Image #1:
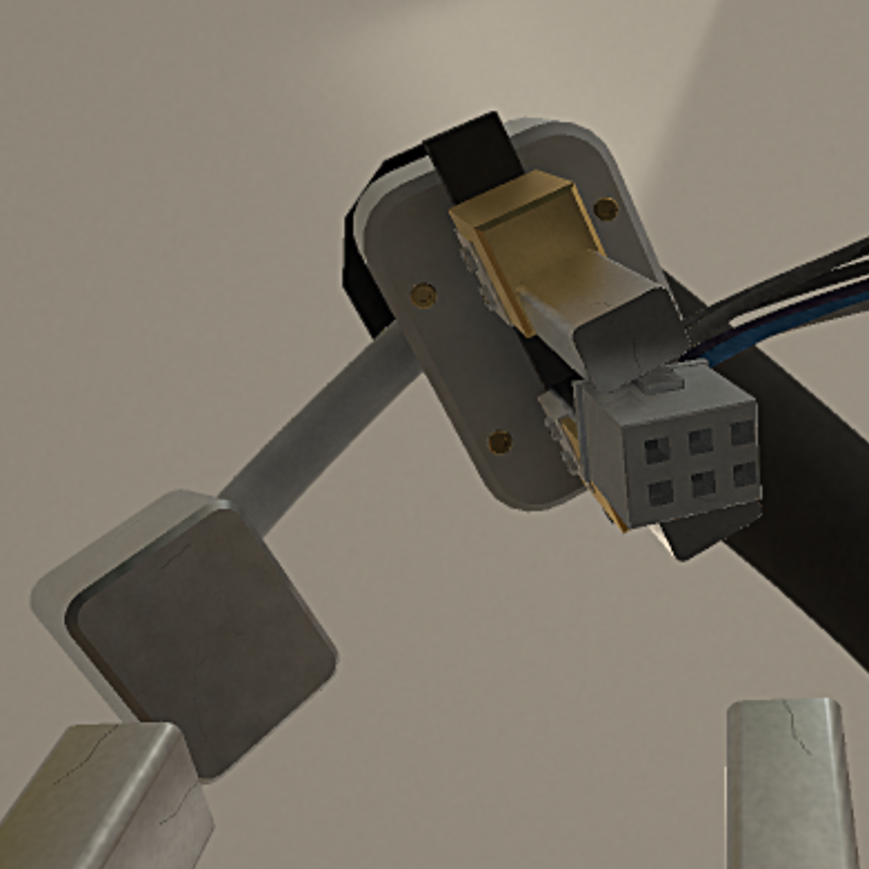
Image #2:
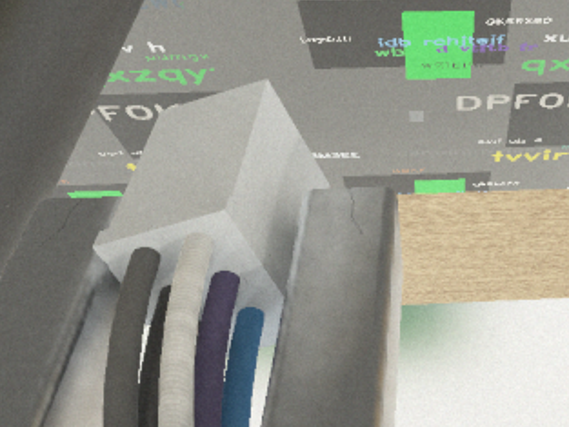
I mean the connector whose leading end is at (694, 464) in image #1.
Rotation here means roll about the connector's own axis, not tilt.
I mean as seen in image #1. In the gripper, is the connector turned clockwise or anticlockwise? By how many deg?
19 degrees clockwise
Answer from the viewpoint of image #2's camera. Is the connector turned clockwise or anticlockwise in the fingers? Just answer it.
Anticlockwise
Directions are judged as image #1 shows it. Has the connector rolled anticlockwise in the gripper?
No
